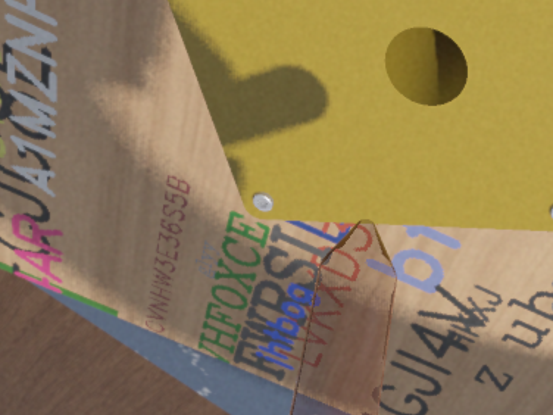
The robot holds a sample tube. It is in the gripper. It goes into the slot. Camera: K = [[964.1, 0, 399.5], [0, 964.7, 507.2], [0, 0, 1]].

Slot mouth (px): (426, 67)
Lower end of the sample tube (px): (366, 226)
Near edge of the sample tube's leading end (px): (368, 219)
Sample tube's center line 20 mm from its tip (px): (350, 320)
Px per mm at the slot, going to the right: 5.6
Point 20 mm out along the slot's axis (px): (398, 138)
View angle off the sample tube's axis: 43°
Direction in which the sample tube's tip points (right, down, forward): [0.10, -0.85, 0.52]
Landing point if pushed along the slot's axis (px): (427, 69)

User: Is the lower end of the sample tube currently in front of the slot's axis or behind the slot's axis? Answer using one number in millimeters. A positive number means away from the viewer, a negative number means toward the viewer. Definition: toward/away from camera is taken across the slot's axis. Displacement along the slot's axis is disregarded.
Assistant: +0.1

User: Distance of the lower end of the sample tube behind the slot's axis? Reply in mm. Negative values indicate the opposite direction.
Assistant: +0.1

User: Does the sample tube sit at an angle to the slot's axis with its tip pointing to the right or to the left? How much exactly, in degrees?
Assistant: 8° left

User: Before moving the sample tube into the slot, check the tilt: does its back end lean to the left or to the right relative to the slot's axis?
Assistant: Right

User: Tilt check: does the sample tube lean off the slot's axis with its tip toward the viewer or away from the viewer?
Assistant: Away

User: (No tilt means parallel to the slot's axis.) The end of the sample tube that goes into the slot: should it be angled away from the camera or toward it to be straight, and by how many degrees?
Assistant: Toward the camera, 3°
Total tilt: 9°
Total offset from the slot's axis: 0.4 mm
